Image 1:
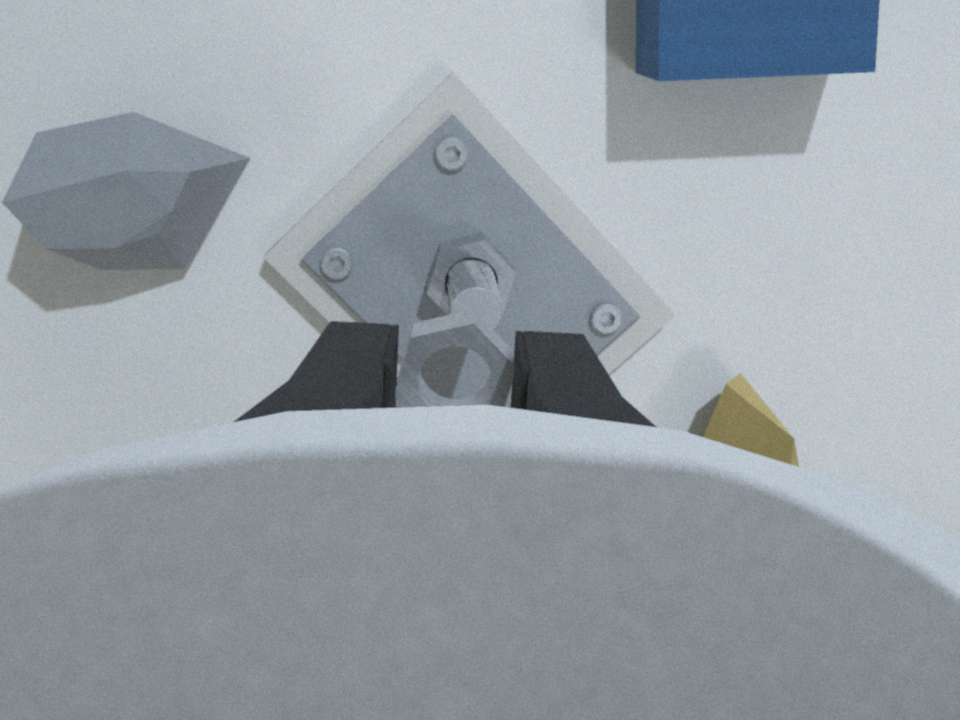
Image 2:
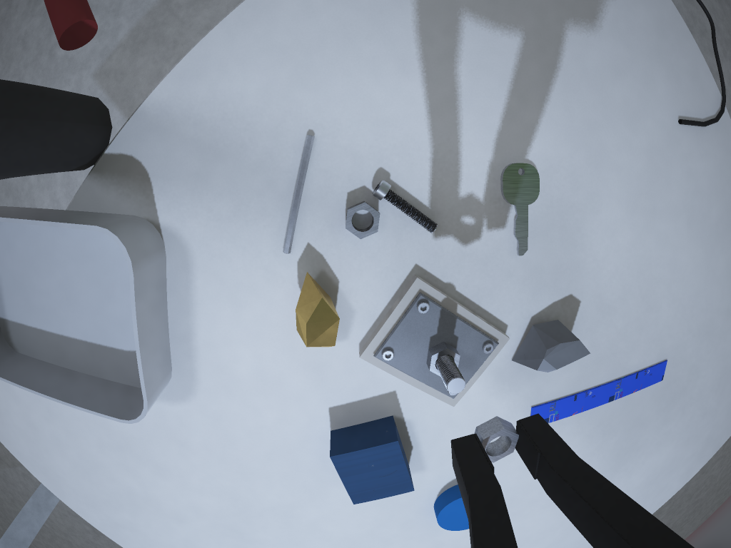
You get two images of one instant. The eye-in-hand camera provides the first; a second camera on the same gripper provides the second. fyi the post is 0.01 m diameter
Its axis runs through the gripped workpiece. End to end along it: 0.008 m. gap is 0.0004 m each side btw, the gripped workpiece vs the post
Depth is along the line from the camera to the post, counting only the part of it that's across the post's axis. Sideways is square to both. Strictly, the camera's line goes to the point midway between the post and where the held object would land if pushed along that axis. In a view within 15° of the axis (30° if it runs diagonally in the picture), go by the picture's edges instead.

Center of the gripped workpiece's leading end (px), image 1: (455, 365)
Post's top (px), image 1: (476, 313)
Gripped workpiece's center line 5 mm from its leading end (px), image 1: (455, 375)
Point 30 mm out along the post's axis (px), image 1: (484, 361)
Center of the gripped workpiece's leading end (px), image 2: (491, 433)
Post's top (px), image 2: (456, 386)
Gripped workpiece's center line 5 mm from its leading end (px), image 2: (495, 440)
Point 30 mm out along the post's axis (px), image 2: (474, 423)
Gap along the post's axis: 37.2 mm
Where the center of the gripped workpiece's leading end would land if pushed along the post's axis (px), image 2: (466, 386)
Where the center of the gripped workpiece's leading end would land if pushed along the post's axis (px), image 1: (450, 304)
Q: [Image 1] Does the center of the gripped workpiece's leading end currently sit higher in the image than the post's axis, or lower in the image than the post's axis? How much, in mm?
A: 1.7 mm higher
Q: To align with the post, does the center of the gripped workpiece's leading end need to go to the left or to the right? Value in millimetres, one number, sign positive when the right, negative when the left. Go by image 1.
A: 4.8
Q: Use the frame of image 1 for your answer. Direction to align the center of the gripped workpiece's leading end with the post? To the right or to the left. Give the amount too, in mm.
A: 4.8 mm right
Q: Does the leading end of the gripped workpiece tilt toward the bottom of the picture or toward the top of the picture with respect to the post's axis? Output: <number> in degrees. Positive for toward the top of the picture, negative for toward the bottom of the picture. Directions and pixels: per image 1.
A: -1
